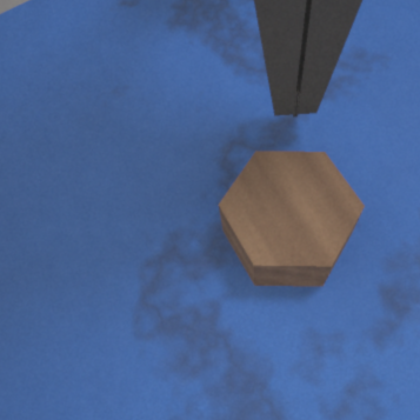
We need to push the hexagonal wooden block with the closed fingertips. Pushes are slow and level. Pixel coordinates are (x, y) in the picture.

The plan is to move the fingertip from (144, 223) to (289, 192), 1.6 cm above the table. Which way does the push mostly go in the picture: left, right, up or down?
right

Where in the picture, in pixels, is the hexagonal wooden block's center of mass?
(289, 219)

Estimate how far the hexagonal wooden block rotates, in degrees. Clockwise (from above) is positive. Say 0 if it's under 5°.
27
